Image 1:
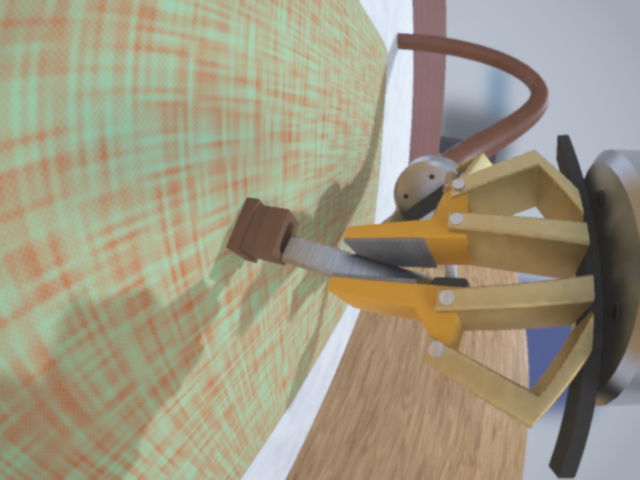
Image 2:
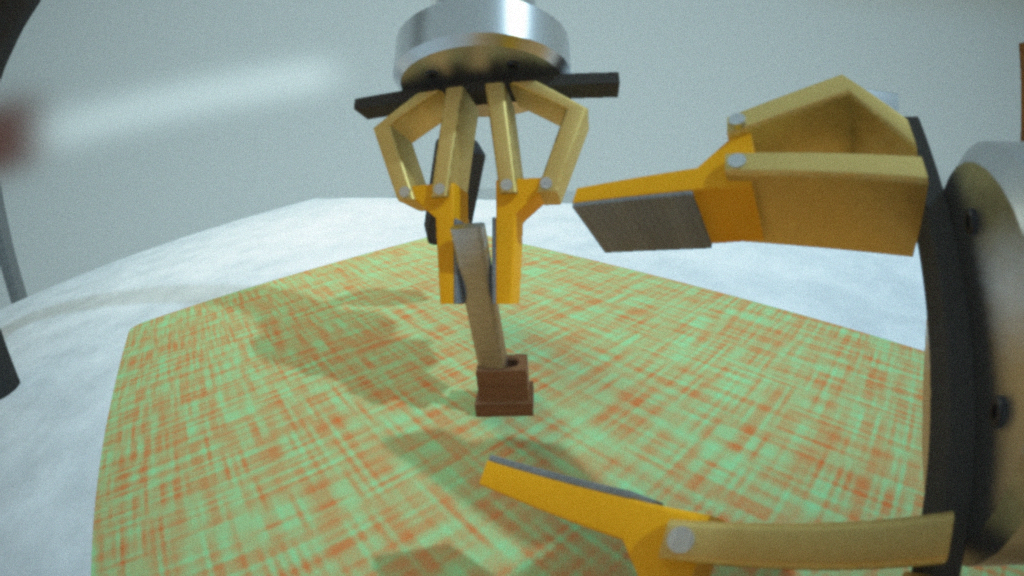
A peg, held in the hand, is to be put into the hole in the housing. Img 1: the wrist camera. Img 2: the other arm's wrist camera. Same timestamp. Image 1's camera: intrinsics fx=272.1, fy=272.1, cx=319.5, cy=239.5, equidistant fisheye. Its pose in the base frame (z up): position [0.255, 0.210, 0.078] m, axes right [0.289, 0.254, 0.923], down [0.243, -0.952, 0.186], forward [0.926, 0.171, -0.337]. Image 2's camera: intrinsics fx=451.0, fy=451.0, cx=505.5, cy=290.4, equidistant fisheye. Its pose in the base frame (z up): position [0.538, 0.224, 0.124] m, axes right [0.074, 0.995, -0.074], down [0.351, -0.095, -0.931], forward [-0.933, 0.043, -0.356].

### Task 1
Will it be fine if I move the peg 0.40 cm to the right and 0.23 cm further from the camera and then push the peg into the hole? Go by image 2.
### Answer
Not yet. Tilt the peg's back end 4.0° to the right and 5.9° further from the camera, pivoting on its tip. Turn it 5.7° anticlockwise, as seen from its back end. Then make that move, and push it straight in.
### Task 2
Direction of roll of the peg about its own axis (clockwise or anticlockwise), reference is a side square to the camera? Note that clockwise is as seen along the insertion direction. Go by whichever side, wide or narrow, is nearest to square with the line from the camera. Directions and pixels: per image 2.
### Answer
Clockwise
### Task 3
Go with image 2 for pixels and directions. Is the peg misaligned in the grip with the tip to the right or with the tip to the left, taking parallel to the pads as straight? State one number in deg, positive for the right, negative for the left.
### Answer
2.6
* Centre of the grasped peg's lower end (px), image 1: (288, 248)
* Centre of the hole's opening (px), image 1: (287, 238)
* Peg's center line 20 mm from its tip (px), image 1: (329, 261)
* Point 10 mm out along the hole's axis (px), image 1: (307, 242)
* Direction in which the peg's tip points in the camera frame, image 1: [-0.93, -0.28, 0.25]
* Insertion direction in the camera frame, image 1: [-0.92, -0.19, 0.34]
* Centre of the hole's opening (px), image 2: (502, 362)
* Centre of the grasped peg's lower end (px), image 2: (493, 364)
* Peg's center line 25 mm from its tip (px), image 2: (484, 315)
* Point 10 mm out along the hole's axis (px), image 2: (500, 342)
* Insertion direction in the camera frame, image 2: [0.07, 0.93, 0.36]
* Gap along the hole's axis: 0.07 cm
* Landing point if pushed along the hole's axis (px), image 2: (493, 365)
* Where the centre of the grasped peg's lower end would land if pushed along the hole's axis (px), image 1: (287, 248)
